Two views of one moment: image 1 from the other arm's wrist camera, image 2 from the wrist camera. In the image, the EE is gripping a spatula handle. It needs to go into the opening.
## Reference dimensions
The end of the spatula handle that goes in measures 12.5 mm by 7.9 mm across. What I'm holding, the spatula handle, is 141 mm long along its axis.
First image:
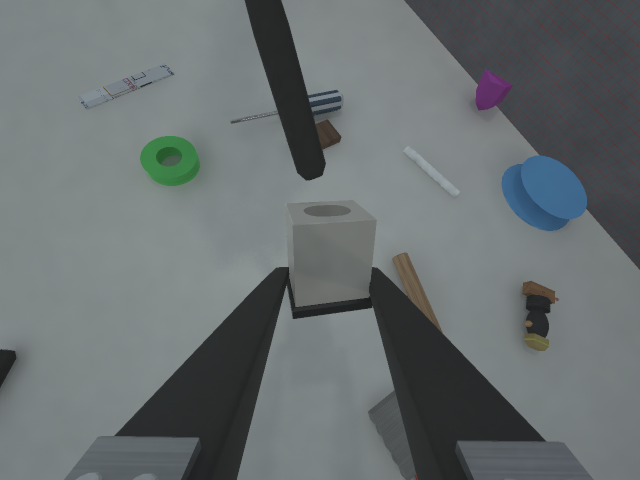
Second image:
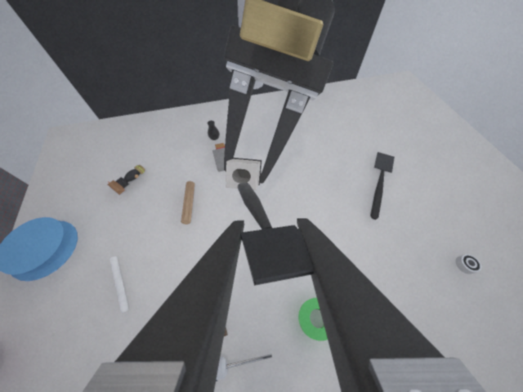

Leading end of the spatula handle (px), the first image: (314, 177)
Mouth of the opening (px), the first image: (327, 210)
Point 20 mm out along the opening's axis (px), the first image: (328, 159)
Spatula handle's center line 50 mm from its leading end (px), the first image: (272, 32)
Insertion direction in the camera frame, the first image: [-0.01, 0.91, 0.41]
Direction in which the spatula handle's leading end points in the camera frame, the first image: [0.27, 0.86, 0.42]
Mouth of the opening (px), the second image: (241, 176)
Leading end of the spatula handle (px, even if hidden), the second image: (243, 185)
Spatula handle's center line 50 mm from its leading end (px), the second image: (251, 201)
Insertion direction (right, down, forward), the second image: [0.06, -0.24, 0.97]
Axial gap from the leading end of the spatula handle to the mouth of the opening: 12.1 mm
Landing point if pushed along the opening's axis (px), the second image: (244, 183)
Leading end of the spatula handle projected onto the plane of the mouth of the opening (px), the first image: (314, 205)
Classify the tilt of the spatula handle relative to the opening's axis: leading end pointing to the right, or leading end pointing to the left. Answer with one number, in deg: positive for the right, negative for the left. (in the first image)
+16
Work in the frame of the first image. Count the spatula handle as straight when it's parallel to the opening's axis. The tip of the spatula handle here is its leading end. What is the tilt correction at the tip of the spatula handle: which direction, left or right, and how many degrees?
Left, 16°
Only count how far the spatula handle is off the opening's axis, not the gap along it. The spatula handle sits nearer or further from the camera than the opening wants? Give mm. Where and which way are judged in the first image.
Further, 6.3 mm.
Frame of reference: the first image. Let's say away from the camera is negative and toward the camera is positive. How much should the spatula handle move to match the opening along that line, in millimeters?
+6.3 mm
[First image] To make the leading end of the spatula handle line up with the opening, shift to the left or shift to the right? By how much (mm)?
Right, 5.5 mm
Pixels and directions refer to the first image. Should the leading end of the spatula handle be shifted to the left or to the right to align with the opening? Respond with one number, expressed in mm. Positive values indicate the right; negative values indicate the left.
+5.5
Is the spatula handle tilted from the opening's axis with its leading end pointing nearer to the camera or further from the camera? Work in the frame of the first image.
Further
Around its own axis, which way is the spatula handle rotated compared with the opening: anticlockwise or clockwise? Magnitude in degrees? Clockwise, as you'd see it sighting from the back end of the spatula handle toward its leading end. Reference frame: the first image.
Anticlockwise, 8°
